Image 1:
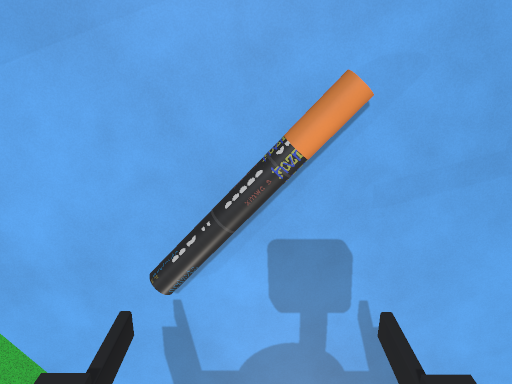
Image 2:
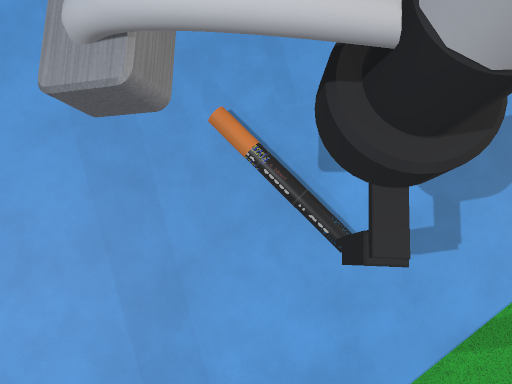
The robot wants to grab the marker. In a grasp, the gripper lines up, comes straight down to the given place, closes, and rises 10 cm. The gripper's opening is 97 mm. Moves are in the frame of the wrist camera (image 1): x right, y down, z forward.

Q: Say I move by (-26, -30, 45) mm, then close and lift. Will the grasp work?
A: Yes.

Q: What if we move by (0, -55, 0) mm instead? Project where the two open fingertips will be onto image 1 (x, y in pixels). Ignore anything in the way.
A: (133, 185) and (378, 186)

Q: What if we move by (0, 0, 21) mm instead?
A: (148, 307) and (363, 308)

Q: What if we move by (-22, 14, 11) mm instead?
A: (90, 346) and (318, 347)

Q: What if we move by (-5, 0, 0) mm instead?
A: (121, 323) and (367, 324)

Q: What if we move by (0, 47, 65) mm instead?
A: (170, 365) and (341, 366)

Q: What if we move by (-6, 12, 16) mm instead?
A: (131, 337) and (352, 338)
